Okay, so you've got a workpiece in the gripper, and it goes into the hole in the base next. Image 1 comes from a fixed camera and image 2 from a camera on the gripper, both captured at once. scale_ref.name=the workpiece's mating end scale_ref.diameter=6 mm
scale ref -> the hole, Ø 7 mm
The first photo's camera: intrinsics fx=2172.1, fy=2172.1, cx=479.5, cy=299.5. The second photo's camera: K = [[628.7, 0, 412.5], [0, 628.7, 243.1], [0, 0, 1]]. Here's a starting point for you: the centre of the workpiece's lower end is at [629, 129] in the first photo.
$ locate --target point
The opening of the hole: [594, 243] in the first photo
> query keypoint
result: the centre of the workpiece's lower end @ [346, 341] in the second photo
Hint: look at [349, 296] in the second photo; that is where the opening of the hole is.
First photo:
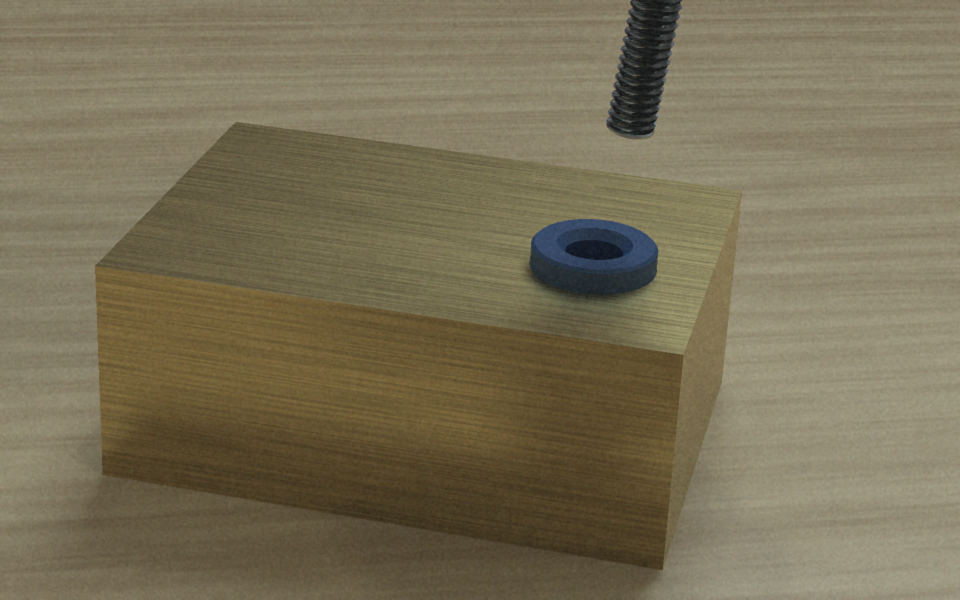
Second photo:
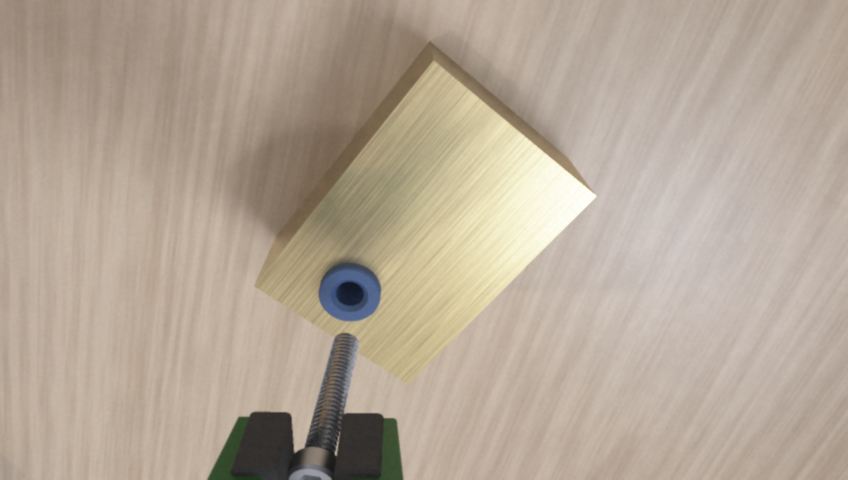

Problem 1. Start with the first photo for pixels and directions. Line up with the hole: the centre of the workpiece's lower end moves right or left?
left

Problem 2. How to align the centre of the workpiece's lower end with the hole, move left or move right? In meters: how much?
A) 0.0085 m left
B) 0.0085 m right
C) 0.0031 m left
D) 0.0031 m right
C

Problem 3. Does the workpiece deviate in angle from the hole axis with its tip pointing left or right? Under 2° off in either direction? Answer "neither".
left

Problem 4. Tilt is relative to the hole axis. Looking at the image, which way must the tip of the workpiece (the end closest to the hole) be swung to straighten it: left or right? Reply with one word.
right
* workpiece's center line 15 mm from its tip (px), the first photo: [654, 10]
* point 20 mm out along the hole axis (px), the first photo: [606, 86]
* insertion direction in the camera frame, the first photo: [-0.04, 0.90, 0.44]
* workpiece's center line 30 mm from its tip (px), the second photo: [320, 446]
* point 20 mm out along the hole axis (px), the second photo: [341, 343]
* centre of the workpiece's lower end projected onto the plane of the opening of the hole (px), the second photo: [351, 309]
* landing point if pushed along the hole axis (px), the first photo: [621, 238]

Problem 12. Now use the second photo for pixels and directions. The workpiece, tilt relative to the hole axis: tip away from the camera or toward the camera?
toward
